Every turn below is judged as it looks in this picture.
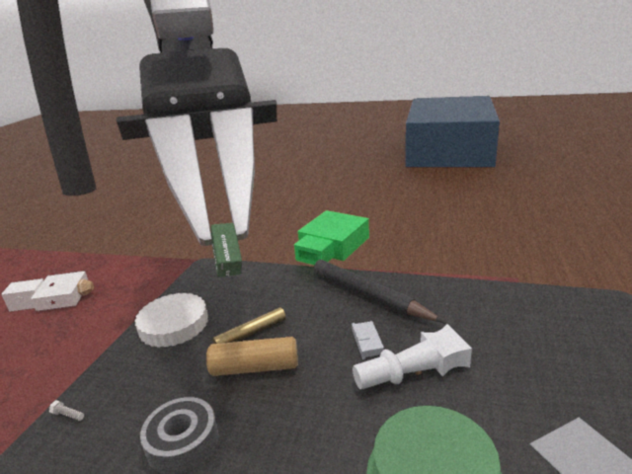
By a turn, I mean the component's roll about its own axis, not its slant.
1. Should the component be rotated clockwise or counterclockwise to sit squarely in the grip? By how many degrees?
Counterclockwise, 7°
